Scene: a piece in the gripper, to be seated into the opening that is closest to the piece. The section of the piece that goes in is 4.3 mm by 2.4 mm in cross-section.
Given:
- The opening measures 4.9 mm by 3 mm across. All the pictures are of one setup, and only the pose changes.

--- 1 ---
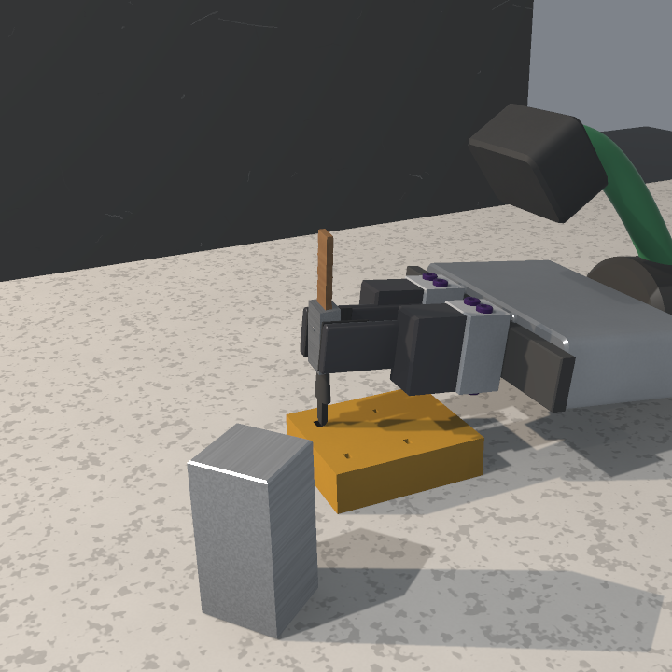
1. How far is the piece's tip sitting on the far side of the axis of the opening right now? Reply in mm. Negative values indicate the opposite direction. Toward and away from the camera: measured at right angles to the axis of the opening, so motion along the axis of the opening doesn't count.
-0.7
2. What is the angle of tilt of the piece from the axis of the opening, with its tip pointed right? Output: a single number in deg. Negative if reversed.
-2.5
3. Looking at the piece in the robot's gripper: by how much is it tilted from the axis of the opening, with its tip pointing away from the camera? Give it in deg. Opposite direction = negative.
5.7
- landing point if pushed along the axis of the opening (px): (322, 424)

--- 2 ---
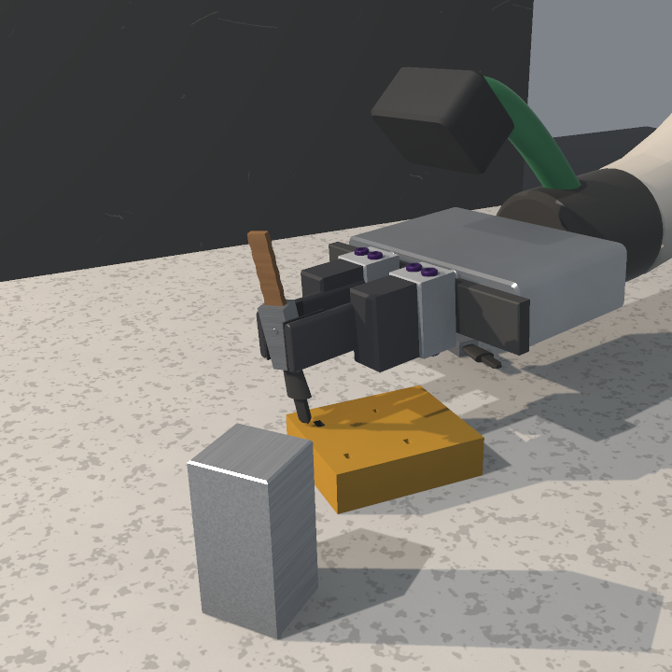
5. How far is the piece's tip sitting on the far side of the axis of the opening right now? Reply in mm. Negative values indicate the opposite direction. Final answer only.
-1.8
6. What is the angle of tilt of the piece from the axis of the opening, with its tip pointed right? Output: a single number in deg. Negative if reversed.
10.2
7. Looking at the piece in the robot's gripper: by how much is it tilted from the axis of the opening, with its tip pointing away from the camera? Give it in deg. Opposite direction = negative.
3.6
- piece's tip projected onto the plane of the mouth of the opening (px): (306, 426)
